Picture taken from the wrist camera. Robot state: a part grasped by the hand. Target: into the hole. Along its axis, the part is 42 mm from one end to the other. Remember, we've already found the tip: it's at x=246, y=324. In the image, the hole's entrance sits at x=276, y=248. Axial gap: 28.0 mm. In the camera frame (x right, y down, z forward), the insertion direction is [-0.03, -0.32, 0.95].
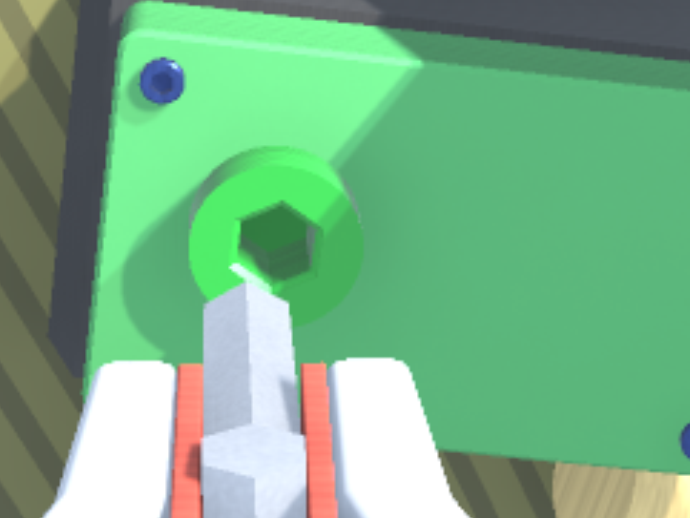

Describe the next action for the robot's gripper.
Roll the part 7.5 degrees clockwise, as seen from its rear end. Move the part 3.7 mm right and 2.8 mm to the far side. Then push it straight in.
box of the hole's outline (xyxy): [236, 209, 315, 286]
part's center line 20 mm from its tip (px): x=250, y=410
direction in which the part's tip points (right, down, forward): [-0.03, -0.32, 0.95]
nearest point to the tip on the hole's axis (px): x=285, y=347
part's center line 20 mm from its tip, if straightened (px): x=250, y=410
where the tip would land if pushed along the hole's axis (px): x=242, y=227
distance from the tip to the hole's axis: 4.7 mm
